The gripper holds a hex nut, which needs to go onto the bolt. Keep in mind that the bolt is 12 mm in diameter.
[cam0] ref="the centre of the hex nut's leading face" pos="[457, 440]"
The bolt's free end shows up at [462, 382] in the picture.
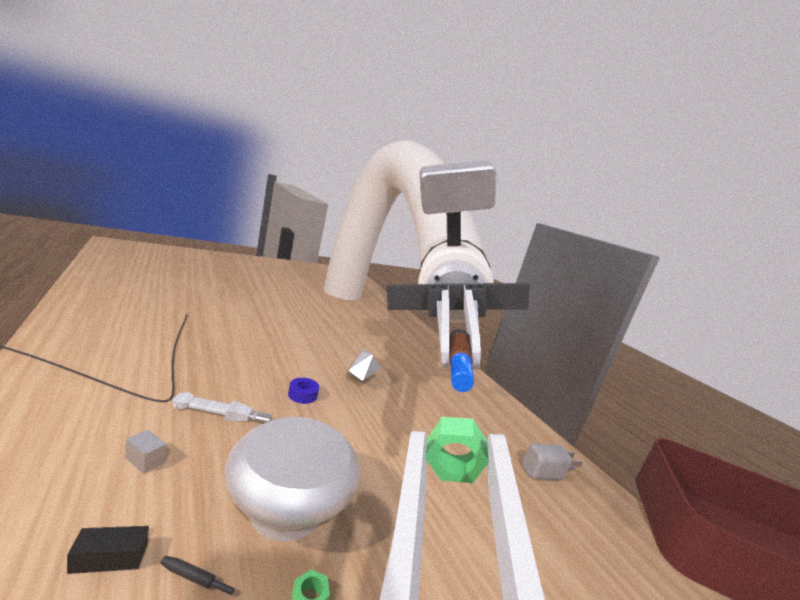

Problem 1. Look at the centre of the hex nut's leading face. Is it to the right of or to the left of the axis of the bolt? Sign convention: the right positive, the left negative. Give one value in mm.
-3.6
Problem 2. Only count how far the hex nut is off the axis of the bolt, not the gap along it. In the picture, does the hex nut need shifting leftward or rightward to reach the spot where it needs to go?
It needs shifting rightward.
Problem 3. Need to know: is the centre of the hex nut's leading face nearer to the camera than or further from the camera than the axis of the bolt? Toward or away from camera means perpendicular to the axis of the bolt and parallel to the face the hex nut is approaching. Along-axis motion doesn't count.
Nearer
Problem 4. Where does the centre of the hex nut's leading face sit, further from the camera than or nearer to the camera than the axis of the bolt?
Nearer
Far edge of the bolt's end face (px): [463, 392]
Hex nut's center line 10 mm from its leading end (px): [456, 458]
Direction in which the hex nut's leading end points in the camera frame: [0.17, -0.29, 0.94]
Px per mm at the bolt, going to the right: 2.0
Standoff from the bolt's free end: 58.0 mm
